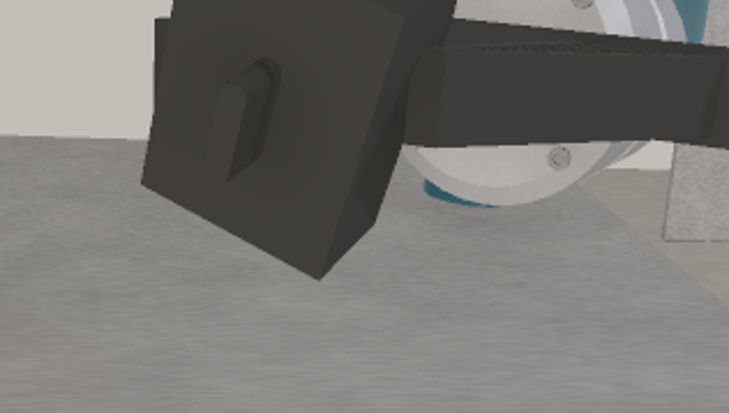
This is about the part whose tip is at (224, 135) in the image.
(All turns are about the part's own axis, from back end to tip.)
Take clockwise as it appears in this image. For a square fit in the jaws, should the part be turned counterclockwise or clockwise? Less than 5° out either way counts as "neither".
Counterclockwise

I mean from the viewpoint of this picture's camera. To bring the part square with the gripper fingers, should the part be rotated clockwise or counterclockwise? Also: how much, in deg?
Counterclockwise, 19.1°

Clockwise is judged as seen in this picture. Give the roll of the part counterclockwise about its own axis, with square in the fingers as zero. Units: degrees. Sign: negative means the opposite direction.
-19.1
